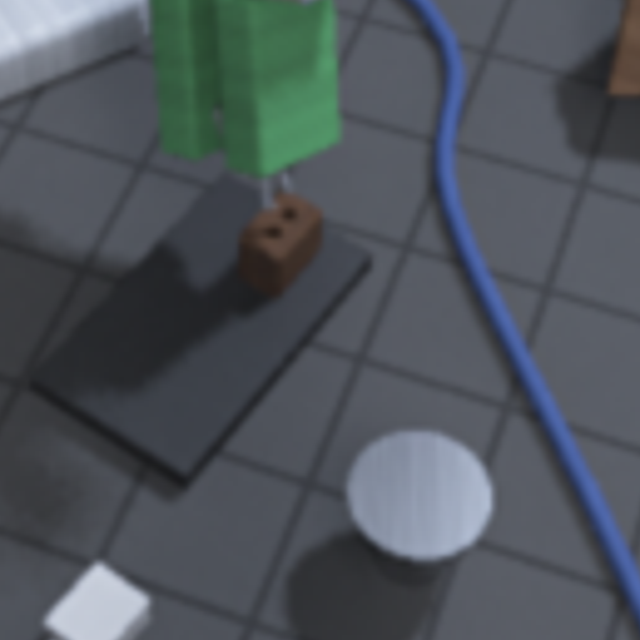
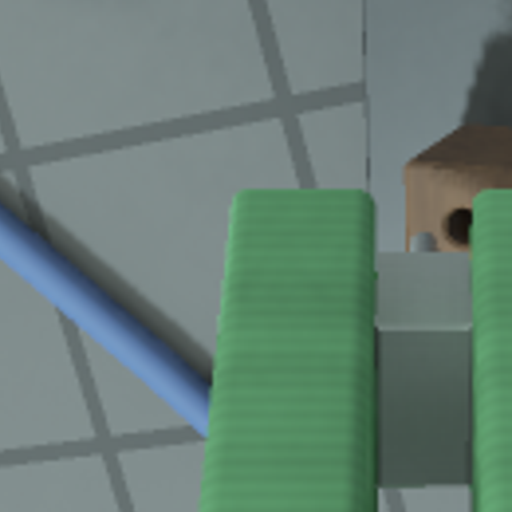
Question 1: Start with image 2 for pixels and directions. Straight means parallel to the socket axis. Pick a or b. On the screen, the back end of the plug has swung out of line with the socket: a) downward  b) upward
a

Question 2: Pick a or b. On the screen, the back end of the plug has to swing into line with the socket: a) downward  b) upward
b

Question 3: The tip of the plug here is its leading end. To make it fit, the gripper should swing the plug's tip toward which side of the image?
Right

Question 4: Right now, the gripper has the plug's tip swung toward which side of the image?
Left

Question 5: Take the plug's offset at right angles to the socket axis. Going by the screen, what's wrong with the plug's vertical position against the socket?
It's high
